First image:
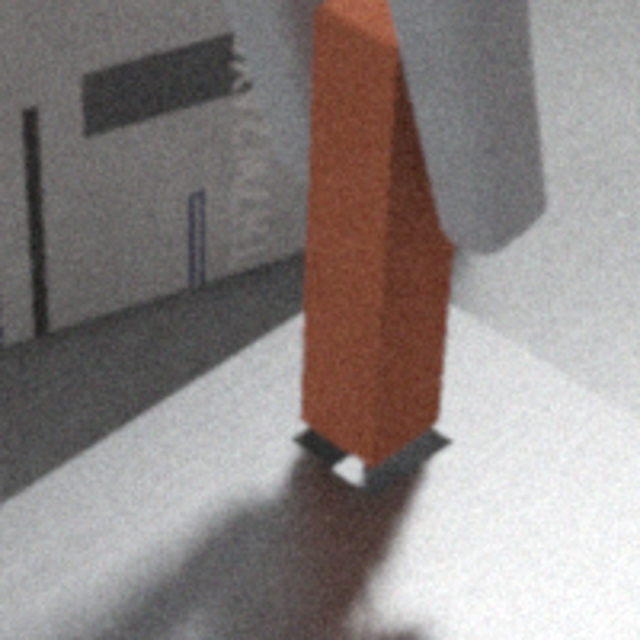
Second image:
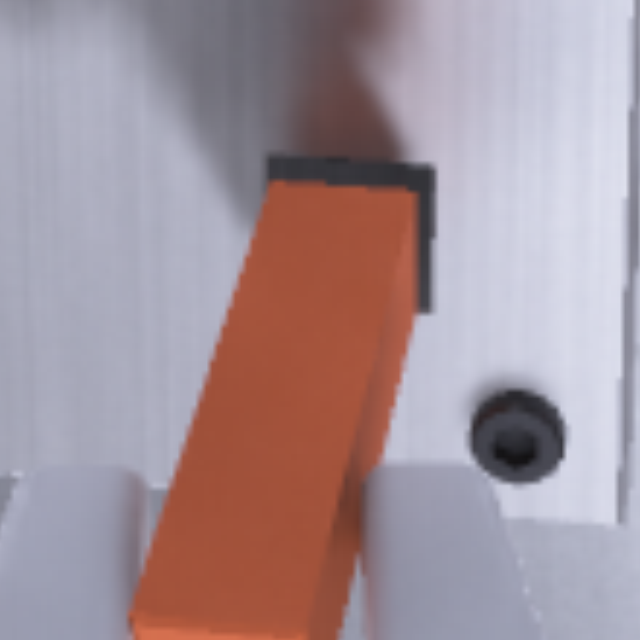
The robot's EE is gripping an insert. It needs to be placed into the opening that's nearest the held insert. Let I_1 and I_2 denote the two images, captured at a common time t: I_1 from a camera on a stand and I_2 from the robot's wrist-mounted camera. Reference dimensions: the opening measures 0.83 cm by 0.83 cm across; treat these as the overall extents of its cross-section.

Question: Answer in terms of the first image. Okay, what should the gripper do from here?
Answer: It's lined up and straight, so guide it straight in.

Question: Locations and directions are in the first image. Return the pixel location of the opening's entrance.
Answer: (372, 440)

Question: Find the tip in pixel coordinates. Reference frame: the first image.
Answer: (369, 424)

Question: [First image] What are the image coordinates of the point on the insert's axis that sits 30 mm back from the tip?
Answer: (389, 86)

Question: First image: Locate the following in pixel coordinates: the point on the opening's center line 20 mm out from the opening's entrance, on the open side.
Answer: (385, 226)

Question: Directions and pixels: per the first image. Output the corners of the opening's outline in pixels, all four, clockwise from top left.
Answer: (293, 439), (370, 388), (451, 441), (374, 495)

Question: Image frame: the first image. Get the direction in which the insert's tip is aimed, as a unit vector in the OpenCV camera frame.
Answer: [0.00, 0.71, 0.71]

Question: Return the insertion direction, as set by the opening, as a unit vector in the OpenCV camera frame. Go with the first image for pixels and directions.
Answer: [0.00, 0.71, 0.71]

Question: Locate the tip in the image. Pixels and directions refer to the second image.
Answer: (344, 246)

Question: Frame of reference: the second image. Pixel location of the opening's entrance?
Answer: (349, 234)

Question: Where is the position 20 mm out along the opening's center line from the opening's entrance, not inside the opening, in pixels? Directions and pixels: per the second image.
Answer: (287, 457)

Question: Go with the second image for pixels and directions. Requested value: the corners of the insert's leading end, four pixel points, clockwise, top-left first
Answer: (271, 177), (417, 187), (416, 315), (272, 304)

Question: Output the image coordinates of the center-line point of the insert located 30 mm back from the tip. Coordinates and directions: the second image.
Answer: (242, 607)

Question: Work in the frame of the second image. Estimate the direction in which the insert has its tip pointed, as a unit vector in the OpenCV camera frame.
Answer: [0.15, -0.36, 0.92]

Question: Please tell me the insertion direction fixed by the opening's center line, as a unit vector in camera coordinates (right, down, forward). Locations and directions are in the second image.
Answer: [0.15, -0.36, 0.92]

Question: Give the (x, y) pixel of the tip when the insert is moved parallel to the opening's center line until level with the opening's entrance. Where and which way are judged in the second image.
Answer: (349, 227)

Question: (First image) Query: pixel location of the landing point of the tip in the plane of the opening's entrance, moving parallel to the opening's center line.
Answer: (368, 443)
